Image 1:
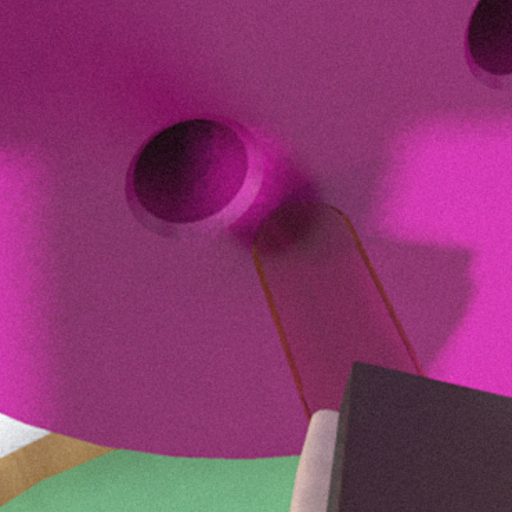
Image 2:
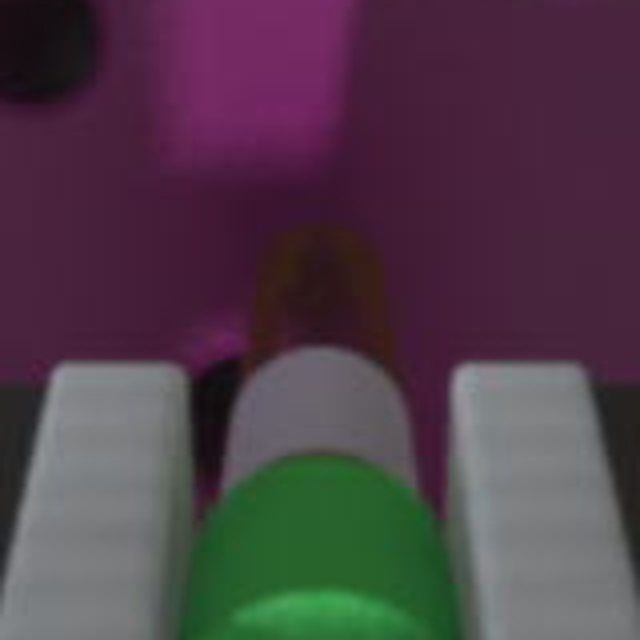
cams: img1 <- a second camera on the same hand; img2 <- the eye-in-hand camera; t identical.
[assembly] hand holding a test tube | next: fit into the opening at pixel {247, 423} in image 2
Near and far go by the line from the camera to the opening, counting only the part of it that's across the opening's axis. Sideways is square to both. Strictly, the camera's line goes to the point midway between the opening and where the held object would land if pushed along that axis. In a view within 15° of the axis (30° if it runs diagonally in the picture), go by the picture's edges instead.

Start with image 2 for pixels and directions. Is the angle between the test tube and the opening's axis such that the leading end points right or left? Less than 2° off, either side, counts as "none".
none
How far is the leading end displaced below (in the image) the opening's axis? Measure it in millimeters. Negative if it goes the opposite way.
-11
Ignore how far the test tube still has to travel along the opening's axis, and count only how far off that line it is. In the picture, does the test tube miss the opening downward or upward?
It misses upward in the picture.
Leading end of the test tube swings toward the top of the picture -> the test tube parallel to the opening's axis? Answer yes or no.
no
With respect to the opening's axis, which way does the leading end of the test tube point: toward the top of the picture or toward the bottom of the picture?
up
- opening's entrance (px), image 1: (196, 178)
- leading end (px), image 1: (303, 242)
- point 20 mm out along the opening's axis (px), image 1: (282, 305)
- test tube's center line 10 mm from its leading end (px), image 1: (326, 299)
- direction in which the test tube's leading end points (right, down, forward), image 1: [-0.30, -0.57, 0.76]
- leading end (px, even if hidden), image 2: (320, 284)
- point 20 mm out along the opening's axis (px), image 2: (239, 473)
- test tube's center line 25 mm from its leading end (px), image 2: (320, 398)
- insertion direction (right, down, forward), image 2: [-0.02, -0.02, 1.00]
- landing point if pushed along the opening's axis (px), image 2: (319, 282)
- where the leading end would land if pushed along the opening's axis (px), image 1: (293, 230)
